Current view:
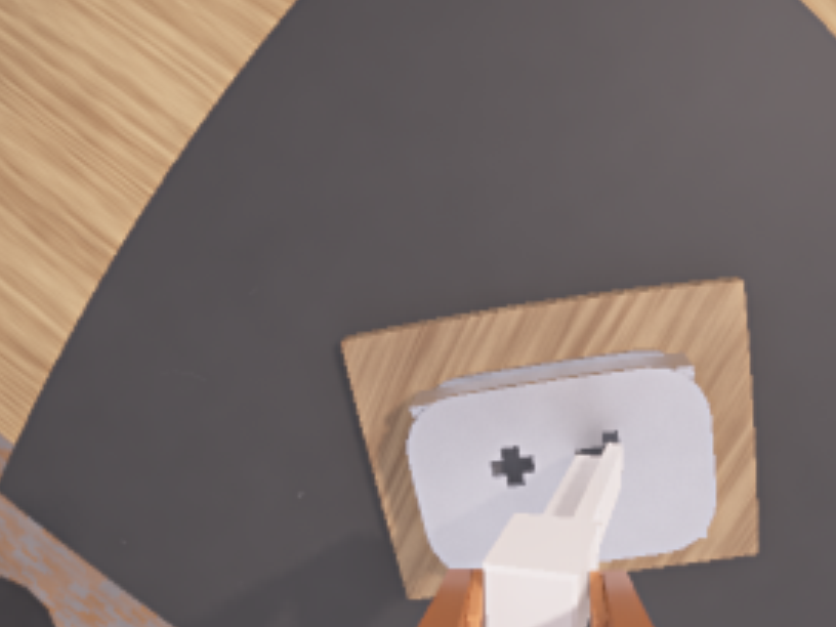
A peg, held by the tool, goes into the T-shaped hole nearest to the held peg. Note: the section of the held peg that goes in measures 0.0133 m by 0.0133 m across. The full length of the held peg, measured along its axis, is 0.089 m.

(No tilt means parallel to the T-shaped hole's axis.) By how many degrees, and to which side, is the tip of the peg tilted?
12° to the right

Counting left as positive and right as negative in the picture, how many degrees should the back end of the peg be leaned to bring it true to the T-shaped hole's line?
-12°

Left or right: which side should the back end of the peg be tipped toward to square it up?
Right

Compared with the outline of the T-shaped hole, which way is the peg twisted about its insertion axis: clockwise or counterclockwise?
It's twisted clockwise.

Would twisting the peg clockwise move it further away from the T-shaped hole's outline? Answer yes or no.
Yes

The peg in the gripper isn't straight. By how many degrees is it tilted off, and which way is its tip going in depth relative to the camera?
5°, tip away from the camera
